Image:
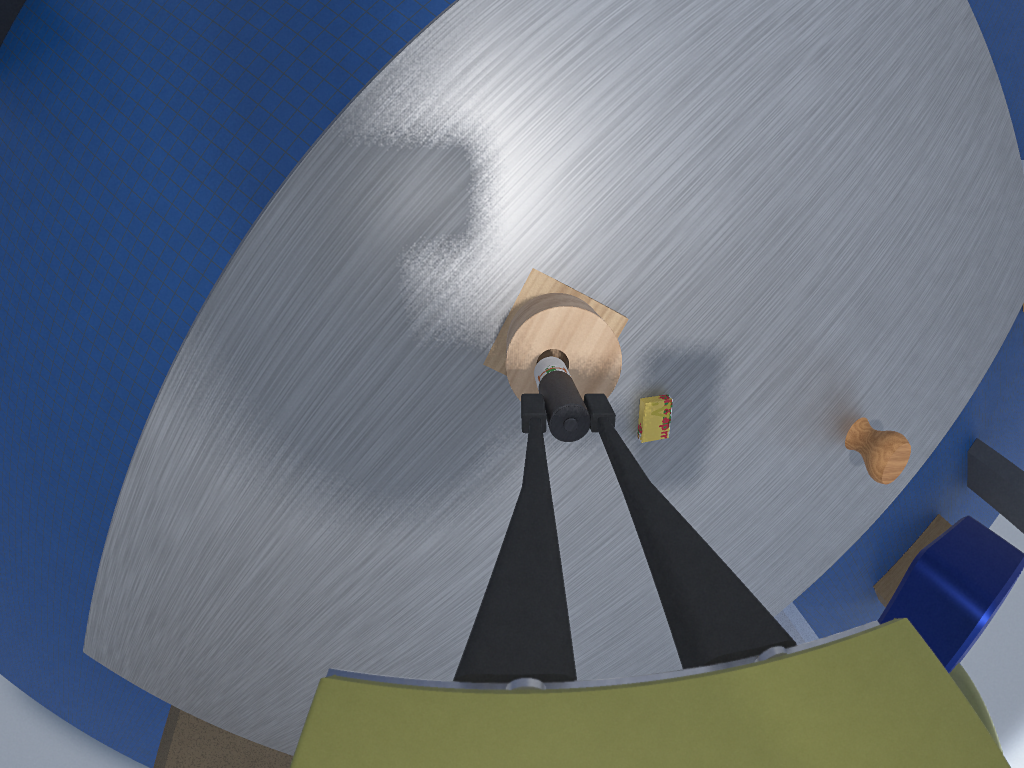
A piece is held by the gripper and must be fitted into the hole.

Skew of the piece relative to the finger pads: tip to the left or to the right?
Left

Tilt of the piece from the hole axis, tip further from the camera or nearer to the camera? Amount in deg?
Nearer, 3°

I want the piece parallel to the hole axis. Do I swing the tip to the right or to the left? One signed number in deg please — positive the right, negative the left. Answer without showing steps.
+2

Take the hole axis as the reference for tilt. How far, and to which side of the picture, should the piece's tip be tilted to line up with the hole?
2° to the right

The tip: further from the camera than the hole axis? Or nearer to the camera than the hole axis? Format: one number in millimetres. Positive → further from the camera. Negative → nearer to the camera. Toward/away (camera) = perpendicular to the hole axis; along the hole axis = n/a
+0.3
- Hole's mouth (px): (552, 364)
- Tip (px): (550, 372)
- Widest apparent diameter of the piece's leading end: 33 px
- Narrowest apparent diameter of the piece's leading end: 31 px
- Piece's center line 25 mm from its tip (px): (559, 394)
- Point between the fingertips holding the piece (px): (563, 402)
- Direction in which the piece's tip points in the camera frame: [-0.05, -0.36, 0.93]
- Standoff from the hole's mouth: 8.1 mm
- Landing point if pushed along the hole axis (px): (548, 366)
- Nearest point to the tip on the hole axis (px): (554, 370)
